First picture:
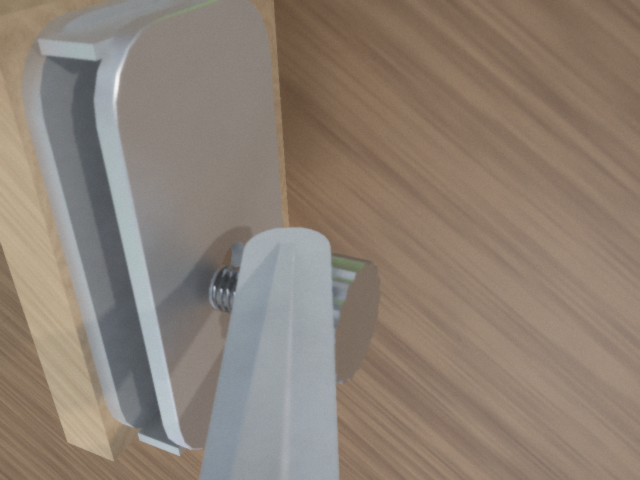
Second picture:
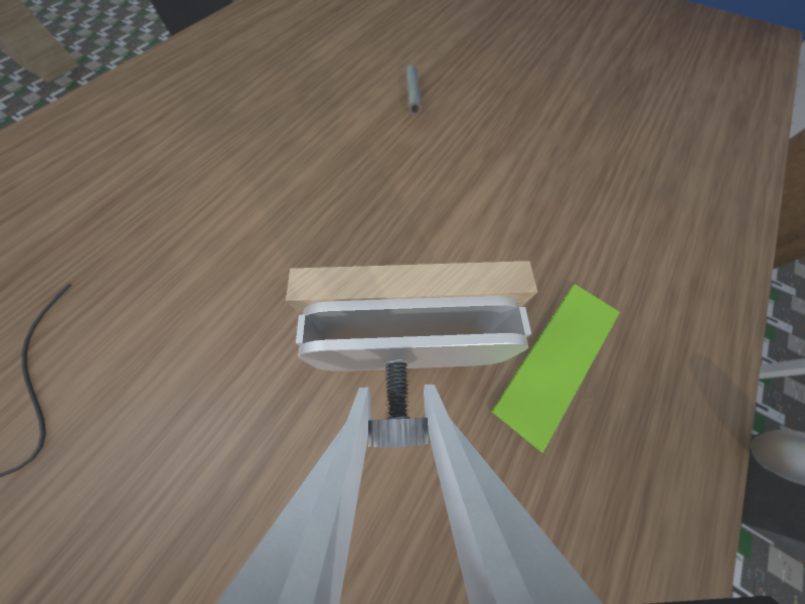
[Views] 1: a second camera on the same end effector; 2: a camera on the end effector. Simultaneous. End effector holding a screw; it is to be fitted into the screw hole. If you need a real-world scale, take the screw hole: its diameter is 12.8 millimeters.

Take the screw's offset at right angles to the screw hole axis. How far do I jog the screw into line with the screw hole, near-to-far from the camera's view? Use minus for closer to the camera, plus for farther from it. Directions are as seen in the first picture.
+8.3 mm
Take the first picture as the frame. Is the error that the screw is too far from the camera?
No
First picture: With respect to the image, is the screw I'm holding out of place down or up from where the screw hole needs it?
down
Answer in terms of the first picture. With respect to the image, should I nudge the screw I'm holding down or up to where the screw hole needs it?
up
